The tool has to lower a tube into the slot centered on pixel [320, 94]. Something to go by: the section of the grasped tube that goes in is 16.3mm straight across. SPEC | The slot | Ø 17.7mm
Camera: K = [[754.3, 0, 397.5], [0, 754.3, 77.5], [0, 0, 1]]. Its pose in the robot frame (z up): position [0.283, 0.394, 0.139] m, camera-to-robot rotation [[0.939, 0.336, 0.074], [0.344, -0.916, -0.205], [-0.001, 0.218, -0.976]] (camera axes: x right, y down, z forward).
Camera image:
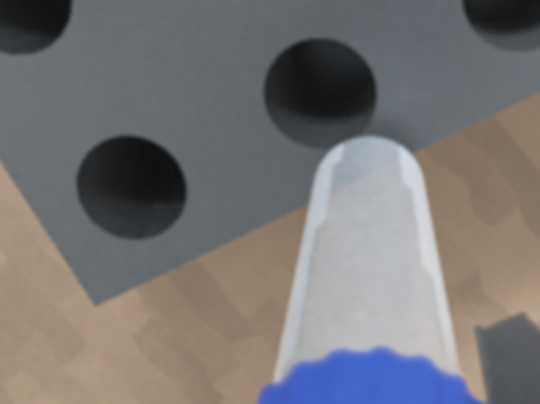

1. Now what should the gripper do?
Swing the tube's back end 2° left, pivoting on its tip. Shift the tube 10.5 mm left and 10.8 mm to the near side. Then slide it straight in.

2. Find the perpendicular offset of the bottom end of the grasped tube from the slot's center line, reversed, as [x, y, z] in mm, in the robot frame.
[-11.6, 9.6, 0.0]

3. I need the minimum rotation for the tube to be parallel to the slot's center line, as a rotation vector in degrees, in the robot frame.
[1, -2, 0]

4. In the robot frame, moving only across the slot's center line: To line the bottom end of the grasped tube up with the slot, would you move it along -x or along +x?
-x

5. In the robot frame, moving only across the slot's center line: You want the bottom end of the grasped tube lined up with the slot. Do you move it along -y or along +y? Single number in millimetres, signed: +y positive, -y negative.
9.6
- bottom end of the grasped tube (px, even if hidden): (369, 187)
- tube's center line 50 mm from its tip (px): (368, 395)
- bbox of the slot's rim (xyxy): [263, 37, 377, 148]
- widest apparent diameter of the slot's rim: 115 px
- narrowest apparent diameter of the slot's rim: 110 px
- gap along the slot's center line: 5.6 mm
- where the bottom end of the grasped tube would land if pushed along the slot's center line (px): (370, 174)
